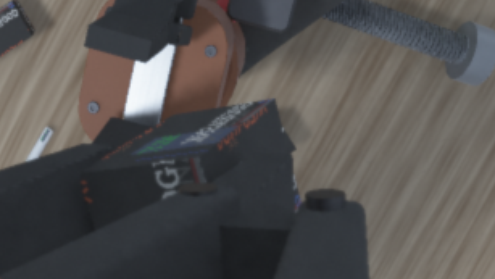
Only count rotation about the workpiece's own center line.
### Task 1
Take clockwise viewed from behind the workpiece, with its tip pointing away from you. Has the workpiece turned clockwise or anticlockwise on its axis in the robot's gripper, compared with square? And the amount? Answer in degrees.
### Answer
Anticlockwise, 11 deg
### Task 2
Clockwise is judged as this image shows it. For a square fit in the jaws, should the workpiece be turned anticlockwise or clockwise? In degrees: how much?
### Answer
Clockwise, 11 deg
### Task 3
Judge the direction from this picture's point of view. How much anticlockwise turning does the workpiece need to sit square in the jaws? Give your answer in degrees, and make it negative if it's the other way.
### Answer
-11
